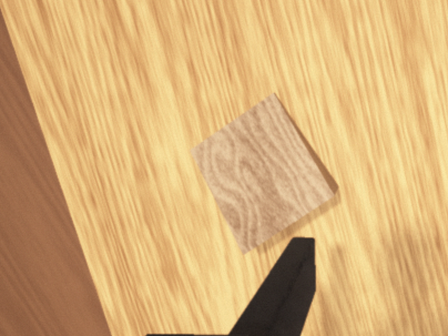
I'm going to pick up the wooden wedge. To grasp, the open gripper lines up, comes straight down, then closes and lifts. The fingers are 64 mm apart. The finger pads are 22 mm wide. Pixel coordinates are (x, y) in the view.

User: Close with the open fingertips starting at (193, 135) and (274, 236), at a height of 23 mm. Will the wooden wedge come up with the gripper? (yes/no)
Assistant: no
